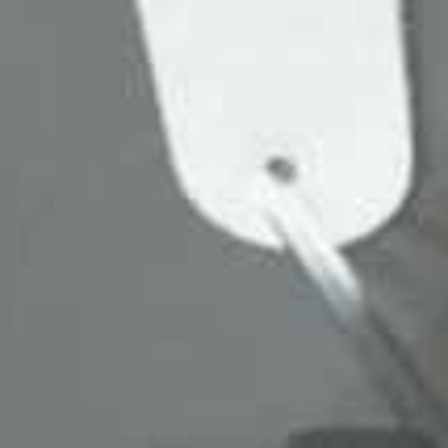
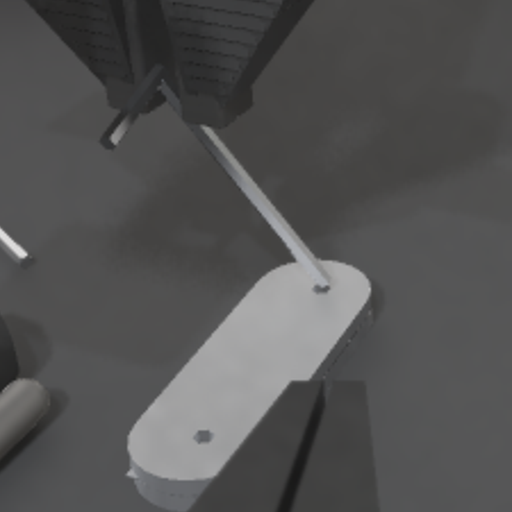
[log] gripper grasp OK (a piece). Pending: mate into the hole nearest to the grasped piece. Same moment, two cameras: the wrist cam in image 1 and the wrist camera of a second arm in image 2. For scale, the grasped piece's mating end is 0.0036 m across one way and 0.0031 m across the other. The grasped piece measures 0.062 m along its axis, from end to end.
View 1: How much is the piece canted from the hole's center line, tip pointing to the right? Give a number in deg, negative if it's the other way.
-21
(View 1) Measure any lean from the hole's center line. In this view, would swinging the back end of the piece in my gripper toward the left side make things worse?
No
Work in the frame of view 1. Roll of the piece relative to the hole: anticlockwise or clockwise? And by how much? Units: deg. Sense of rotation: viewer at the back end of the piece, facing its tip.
Hard to tell from this view: somewhere between 19 deg clockwise and 20 deg anticlockwise. A closer look or another angle would help.
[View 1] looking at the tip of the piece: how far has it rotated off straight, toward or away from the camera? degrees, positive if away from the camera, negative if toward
+22°
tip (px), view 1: (265, 183)
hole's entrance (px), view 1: (280, 171)
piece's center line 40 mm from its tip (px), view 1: (401, 384)
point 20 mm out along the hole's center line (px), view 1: (246, 308)
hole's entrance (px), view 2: (321, 288)
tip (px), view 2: (325, 282)
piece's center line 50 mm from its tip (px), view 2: (189, 115)
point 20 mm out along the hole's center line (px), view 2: (314, 212)
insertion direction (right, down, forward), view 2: [0.02, 0.83, 0.56]
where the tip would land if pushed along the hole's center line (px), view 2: (326, 290)
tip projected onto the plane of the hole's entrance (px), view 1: (268, 170)
